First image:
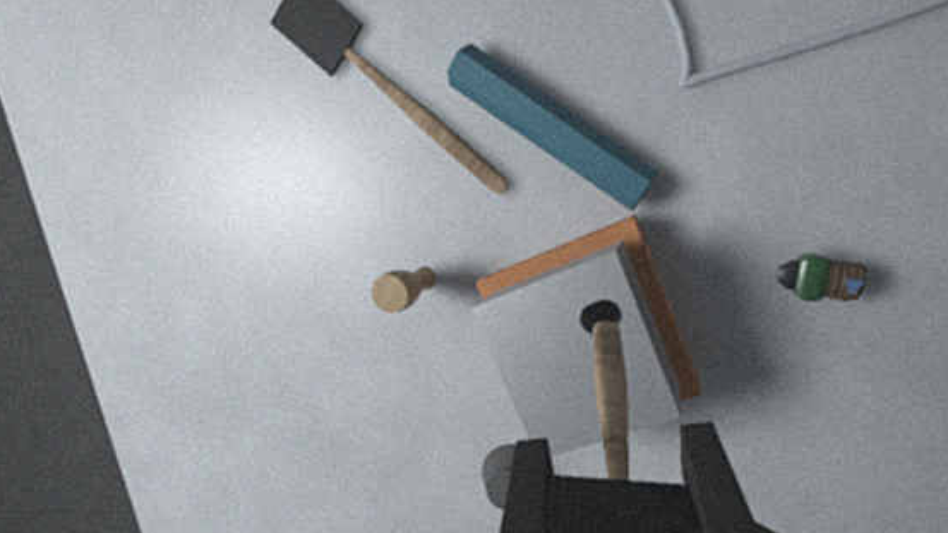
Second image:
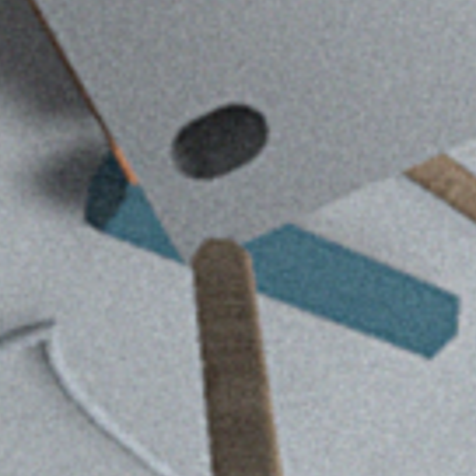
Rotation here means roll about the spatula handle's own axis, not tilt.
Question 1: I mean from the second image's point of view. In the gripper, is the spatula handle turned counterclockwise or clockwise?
clockwise
